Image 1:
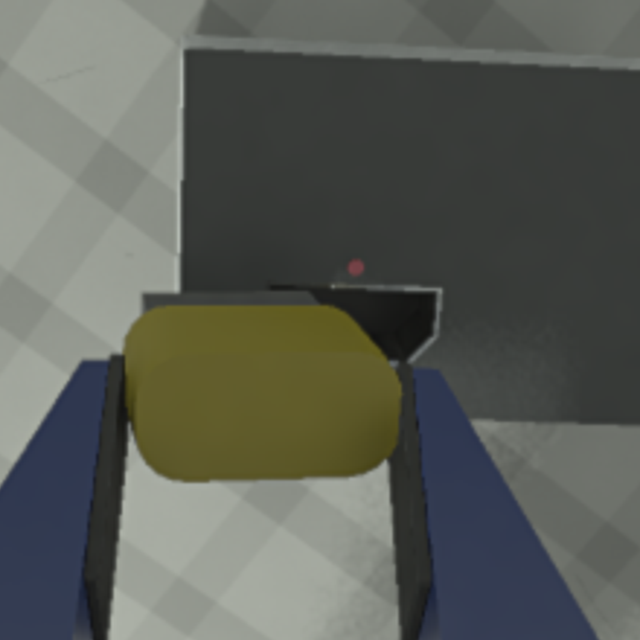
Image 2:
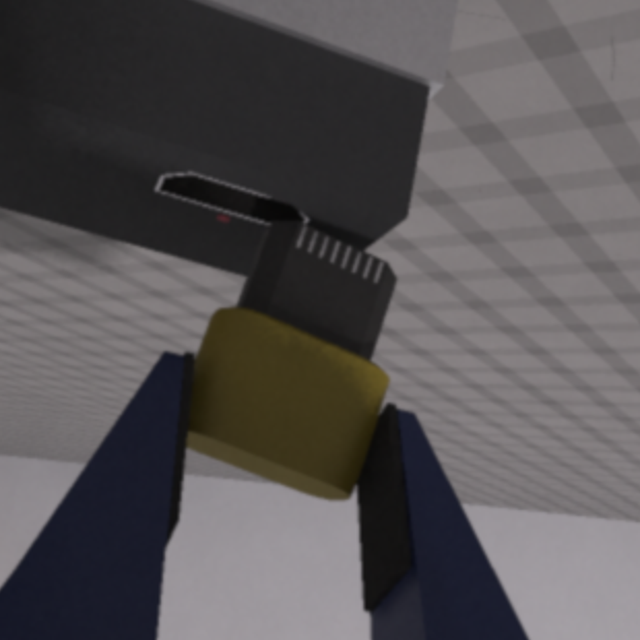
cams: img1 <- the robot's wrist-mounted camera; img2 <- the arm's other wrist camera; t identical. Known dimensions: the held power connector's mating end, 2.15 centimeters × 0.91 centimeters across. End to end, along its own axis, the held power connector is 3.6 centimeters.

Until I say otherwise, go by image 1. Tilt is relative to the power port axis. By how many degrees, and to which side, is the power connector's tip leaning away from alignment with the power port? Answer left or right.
9 degrees, left
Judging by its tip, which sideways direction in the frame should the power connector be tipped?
Right
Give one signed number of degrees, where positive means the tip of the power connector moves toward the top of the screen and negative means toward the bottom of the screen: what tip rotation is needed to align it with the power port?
-2
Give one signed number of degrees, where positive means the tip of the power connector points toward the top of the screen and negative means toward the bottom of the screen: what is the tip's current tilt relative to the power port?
2
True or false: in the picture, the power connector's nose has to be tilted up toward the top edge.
False
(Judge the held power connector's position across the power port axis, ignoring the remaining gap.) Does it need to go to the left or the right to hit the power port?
right
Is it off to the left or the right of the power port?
left
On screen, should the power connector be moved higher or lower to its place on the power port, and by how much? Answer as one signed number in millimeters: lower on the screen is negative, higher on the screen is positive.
-0.7 mm
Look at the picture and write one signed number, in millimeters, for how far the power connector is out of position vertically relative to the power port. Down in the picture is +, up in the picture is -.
-0.7 mm
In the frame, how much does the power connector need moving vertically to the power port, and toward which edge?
0.7 mm, toward the bottom edge
